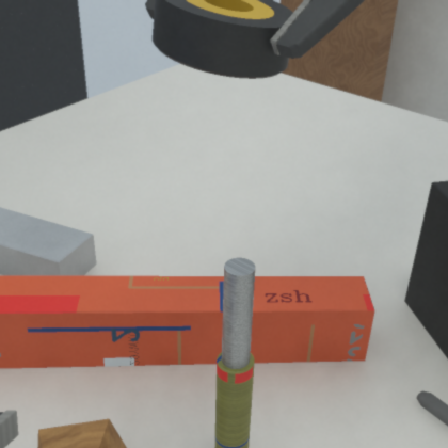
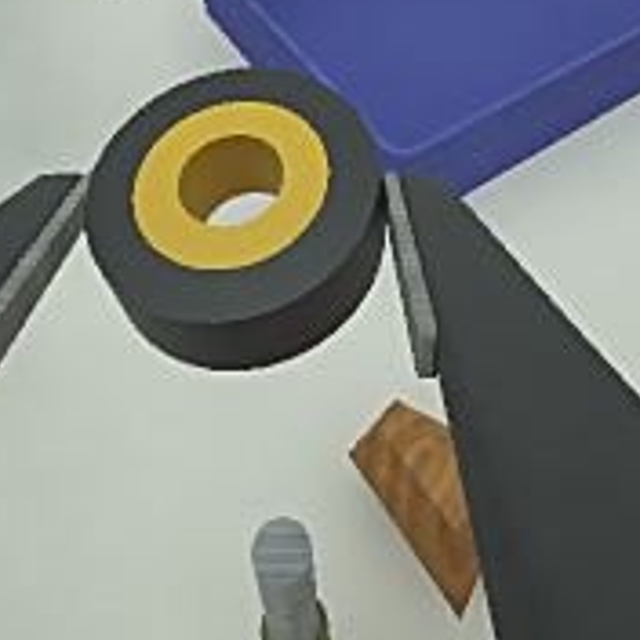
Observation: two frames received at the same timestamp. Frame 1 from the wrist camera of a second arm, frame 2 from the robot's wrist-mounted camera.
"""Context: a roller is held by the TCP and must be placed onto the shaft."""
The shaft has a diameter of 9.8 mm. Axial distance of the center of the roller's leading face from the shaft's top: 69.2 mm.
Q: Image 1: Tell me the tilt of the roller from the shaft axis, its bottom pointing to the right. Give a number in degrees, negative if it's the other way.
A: -7
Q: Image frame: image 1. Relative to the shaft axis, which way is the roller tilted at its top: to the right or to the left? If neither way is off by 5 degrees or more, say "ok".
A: Right
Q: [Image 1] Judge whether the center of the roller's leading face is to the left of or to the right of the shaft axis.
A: Left
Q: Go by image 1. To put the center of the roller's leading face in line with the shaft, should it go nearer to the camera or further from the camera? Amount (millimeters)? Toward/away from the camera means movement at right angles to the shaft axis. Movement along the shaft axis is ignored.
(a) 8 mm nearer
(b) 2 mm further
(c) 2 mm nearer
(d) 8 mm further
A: d
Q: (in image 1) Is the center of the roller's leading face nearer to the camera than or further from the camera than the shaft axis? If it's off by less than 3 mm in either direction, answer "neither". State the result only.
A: Nearer
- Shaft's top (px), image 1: [239, 266]
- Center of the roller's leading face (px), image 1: [221, 53]
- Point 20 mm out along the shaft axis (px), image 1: [242, 211]
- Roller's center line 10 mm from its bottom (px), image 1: [227, 11]
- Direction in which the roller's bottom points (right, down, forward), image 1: [-0.23, 0.80, 0.55]
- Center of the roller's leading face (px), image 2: [250, 235]
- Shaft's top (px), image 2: [281, 550]
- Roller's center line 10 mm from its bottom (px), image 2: [234, 188]
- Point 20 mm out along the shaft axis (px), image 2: [272, 500]
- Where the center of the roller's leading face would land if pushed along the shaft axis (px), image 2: [284, 479]
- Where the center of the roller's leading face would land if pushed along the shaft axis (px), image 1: [216, 281]
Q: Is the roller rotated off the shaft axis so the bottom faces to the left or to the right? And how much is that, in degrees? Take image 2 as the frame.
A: Right, 6 degrees
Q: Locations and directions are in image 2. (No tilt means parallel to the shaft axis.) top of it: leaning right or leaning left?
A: left
